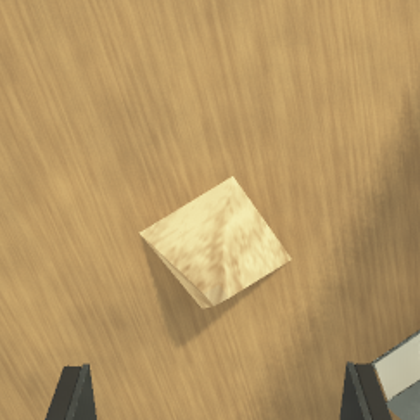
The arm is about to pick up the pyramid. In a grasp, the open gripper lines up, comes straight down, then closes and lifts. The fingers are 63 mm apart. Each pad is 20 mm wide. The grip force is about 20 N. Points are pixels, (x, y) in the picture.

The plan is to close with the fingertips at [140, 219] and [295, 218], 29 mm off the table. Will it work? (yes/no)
no
